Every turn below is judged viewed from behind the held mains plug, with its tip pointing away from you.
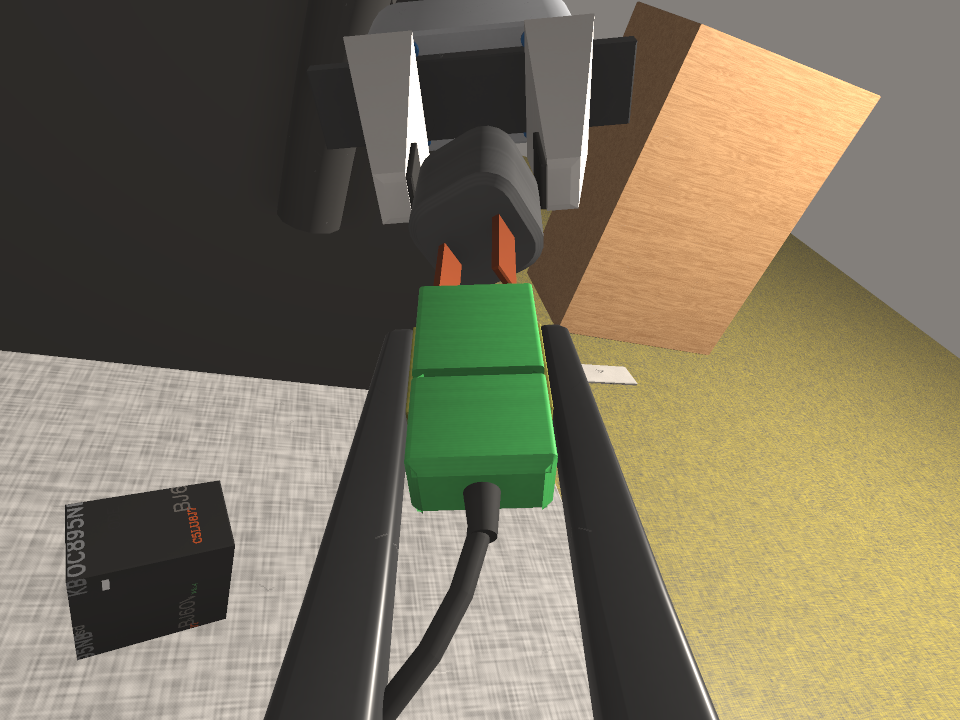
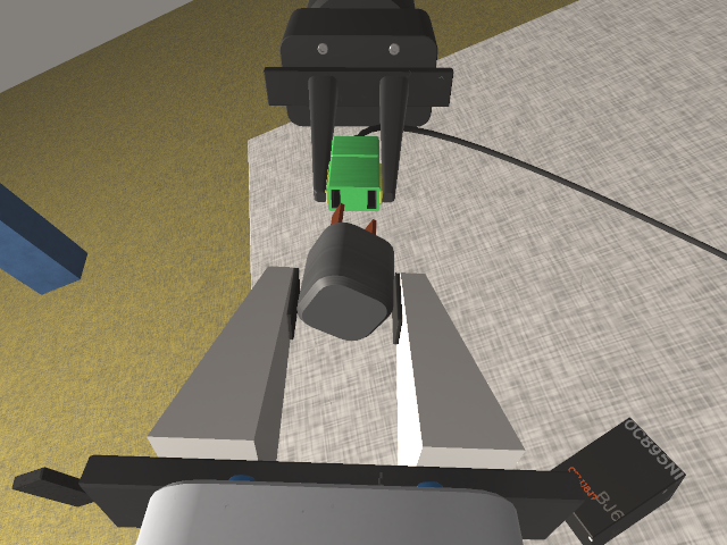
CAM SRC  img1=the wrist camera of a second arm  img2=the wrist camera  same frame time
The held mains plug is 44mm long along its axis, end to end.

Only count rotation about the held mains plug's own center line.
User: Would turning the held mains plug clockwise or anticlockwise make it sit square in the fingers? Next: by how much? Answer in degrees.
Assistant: Anticlockwise, 27°
